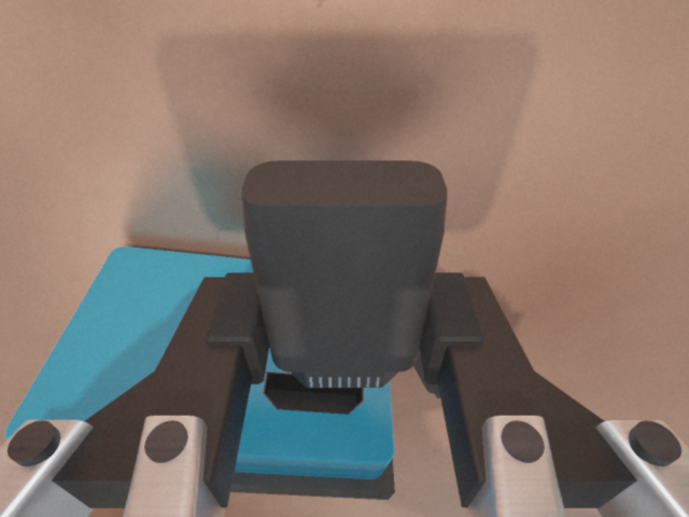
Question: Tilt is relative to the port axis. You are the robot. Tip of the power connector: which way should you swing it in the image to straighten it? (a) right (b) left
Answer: b
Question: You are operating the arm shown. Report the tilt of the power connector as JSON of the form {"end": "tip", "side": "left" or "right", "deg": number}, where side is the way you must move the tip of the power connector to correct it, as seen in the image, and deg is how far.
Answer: {"end": "tip", "side": "left", "deg": 9}
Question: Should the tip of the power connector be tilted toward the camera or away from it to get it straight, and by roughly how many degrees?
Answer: Away from the camera, 2°
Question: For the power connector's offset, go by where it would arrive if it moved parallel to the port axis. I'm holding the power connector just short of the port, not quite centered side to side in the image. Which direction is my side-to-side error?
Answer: Rightward.
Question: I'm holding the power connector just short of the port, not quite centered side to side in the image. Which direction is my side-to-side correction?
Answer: Leftward.
